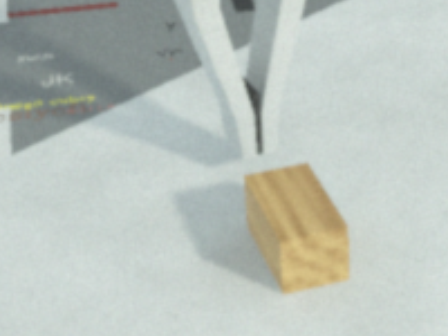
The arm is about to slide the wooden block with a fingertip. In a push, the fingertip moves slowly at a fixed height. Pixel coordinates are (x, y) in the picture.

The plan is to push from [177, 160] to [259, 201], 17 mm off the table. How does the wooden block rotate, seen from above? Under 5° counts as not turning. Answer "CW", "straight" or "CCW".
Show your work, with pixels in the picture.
In the picture, it goes mostly right.
The center of mass is at [295, 227]. Projected to the push's height, it's at [295, 219].
The push's line passes through the center of mass.
Pushing right, through the center of mass, slides it with almost no turn.
Answer: straight
